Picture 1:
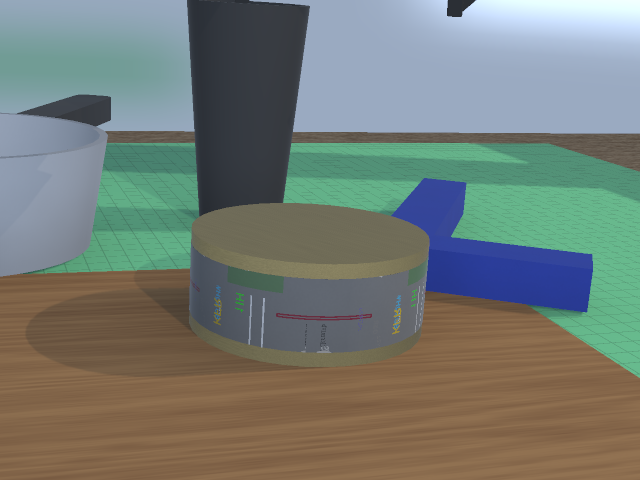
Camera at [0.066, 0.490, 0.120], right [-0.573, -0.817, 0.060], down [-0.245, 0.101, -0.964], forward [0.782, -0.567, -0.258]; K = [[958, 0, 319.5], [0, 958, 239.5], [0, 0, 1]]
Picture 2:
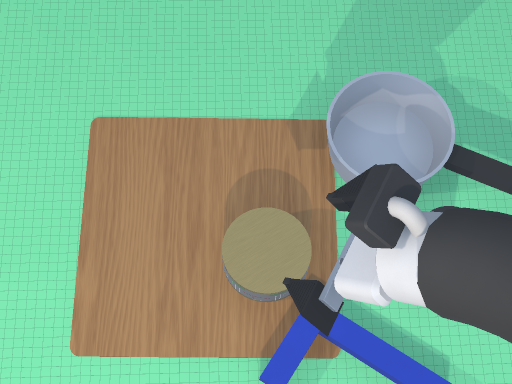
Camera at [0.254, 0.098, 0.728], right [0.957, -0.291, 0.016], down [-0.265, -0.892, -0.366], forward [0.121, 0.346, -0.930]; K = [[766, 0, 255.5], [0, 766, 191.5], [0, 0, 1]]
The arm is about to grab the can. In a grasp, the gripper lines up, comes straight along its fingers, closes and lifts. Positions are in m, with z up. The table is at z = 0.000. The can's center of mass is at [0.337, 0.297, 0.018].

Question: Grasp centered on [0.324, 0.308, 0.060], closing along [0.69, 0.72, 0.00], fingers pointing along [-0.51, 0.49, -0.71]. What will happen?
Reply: The fingers miss it, and close on air.
